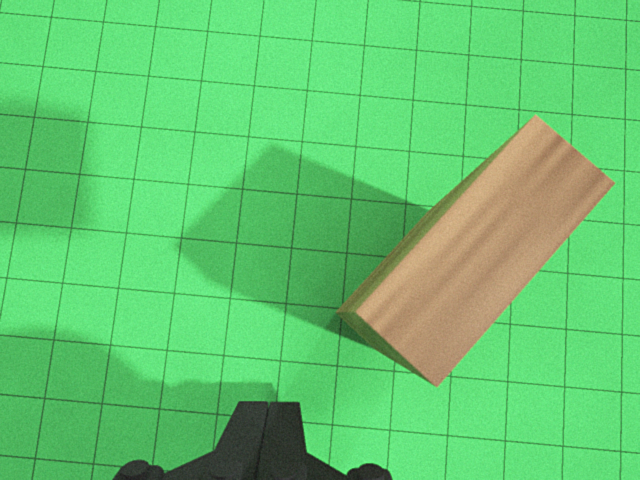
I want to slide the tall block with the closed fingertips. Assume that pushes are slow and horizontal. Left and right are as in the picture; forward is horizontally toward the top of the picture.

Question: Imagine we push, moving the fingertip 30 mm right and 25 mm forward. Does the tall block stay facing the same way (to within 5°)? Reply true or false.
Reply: false
